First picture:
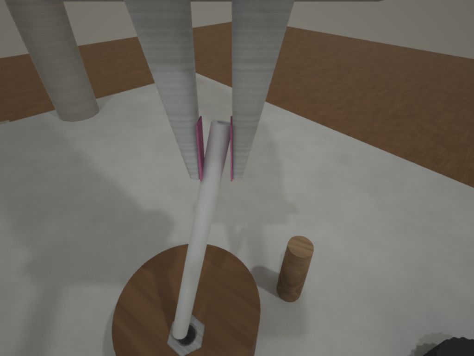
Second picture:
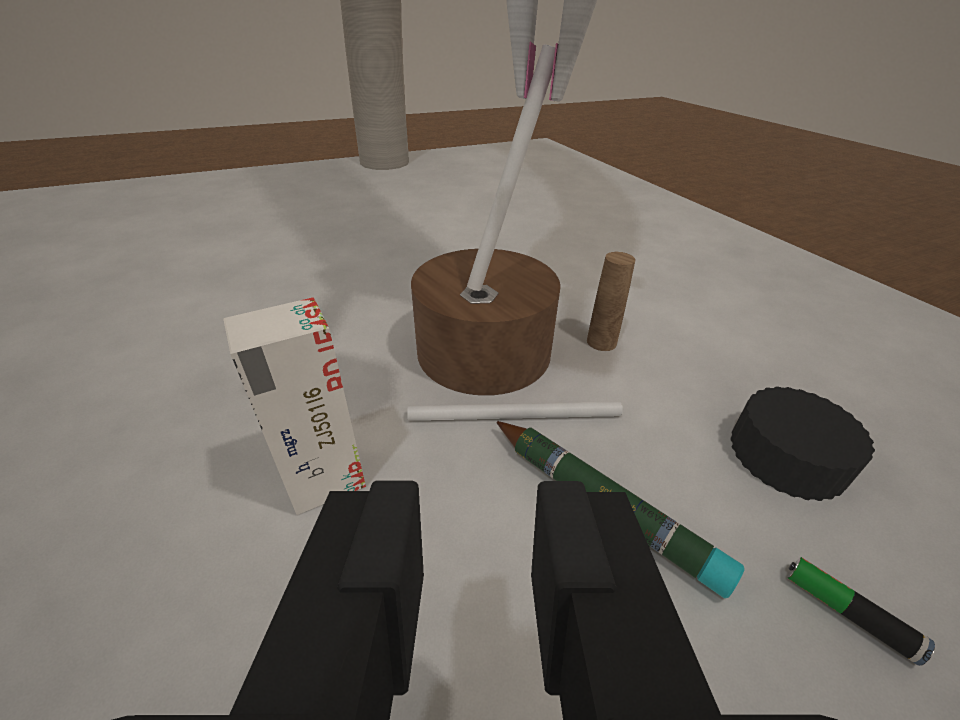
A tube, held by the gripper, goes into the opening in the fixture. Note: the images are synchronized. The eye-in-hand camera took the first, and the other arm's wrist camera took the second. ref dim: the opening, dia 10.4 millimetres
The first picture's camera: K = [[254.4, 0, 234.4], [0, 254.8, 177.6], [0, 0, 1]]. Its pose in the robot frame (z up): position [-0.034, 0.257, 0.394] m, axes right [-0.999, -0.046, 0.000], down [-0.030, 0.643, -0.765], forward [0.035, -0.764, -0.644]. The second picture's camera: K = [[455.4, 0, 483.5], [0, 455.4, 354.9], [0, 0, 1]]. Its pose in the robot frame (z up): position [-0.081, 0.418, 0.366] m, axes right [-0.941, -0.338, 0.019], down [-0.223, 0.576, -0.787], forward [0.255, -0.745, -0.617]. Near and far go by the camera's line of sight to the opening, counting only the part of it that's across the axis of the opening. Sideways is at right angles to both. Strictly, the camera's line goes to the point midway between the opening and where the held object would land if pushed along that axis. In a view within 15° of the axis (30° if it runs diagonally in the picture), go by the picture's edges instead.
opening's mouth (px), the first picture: (186, 333)
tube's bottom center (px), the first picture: (179, 331)
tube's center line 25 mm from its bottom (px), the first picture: (186, 300)
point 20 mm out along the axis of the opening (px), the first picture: (181, 319)
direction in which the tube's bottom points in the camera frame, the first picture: [-0.22, 0.89, 0.40]
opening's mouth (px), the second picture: (479, 293)
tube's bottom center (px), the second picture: (473, 287)
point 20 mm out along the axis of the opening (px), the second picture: (479, 261)
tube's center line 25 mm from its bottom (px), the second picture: (487, 245)
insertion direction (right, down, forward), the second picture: [-0.02, 0.79, 0.62]
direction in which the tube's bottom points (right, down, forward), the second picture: [-0.30, 0.85, 0.43]
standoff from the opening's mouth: 3.1 mm
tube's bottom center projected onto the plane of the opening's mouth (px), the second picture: (473, 292)
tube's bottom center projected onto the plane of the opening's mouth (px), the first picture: (180, 334)
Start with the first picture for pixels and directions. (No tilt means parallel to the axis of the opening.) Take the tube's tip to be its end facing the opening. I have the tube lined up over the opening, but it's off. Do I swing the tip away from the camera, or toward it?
Away from the camera.
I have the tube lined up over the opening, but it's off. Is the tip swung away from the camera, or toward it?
Toward the camera.
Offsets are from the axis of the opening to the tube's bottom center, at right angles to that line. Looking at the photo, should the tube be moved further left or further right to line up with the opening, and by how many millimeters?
Further right, 2.9 mm
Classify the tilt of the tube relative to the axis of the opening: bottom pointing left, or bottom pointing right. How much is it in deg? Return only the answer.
19 degrees left
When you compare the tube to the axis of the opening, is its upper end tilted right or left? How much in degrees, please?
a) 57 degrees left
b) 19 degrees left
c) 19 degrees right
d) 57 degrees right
c
